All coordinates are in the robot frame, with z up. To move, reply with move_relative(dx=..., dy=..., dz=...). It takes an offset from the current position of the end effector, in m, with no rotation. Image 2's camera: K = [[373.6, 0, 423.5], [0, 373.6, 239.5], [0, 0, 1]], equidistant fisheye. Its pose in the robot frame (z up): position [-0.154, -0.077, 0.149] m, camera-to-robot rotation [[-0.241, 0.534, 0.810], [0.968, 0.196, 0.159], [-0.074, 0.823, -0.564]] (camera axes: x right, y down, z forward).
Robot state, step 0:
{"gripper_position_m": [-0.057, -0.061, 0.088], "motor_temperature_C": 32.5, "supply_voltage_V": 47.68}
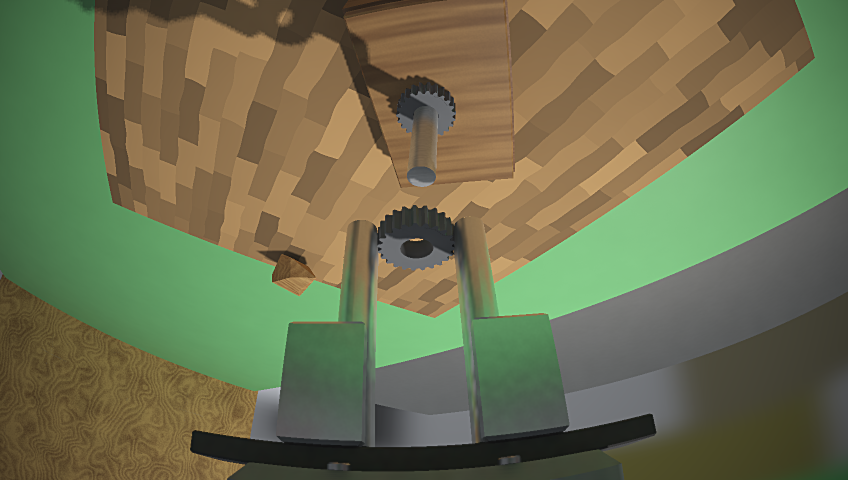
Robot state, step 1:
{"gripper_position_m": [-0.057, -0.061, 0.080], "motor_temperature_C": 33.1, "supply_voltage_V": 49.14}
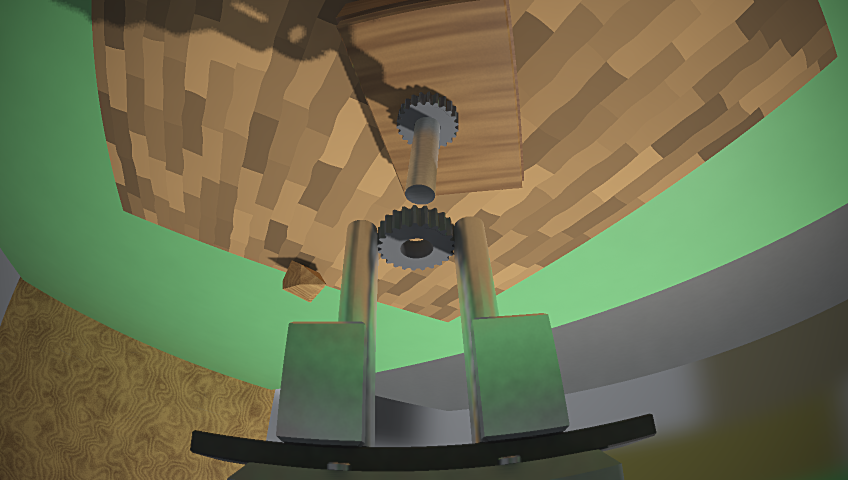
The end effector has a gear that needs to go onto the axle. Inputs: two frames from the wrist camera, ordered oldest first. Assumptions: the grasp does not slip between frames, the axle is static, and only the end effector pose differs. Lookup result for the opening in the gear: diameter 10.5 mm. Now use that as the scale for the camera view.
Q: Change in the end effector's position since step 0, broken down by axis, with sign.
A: [0.000, 0.000, -0.008]
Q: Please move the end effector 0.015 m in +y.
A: move_relative(dx=0.000, dy=0.015, dz=0.000)
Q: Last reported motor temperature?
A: 33.1 C
